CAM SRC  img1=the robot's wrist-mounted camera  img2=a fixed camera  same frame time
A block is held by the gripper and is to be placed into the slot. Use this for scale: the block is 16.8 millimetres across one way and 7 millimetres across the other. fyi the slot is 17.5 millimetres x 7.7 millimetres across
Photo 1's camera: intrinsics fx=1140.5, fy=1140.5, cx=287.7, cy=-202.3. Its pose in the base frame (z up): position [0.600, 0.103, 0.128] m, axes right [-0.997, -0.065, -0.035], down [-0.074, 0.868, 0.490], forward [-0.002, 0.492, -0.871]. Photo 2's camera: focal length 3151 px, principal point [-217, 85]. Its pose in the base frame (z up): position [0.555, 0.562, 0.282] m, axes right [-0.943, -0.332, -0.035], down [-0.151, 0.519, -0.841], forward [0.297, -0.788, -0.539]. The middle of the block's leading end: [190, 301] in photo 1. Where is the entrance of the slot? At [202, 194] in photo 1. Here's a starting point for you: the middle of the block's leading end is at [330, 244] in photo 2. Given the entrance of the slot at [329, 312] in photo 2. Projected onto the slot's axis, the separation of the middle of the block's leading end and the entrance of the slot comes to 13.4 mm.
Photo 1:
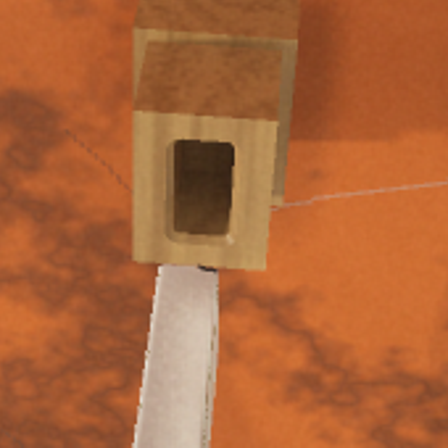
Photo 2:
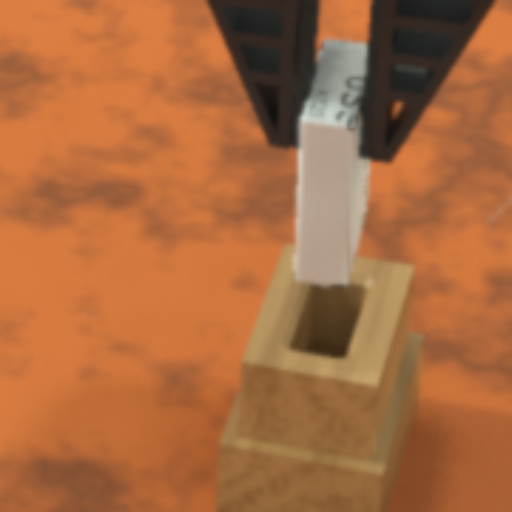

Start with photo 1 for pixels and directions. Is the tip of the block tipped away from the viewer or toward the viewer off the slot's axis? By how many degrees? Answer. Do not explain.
Toward, 6.8°
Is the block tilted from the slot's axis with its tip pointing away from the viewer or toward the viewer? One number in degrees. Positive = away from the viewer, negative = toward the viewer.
-6.8
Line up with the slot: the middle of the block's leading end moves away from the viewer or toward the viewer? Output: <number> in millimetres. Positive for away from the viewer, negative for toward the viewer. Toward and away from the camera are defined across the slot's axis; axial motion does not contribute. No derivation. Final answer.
-3.2
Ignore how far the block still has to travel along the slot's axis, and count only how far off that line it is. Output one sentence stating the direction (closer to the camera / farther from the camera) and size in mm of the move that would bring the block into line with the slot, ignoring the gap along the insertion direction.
Move it 3.2 mm closer to the camera.
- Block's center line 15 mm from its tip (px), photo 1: [175, 431]
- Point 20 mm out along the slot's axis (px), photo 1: [184, 333]
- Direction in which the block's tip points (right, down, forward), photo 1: [0.04, -0.59, 0.81]
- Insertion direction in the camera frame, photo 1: [0.03, -0.49, 0.87]
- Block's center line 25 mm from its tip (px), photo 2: [338, 97]
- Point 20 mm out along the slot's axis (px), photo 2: [338, 190]
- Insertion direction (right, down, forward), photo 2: [0.03, 0.84, 0.54]
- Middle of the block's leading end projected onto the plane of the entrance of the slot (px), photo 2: [324, 326]
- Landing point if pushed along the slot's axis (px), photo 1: [201, 211]
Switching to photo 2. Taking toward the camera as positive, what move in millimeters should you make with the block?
-3.2 mm
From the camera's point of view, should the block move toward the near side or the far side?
Toward the far side.
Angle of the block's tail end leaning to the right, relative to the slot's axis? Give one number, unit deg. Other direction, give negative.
-0.9
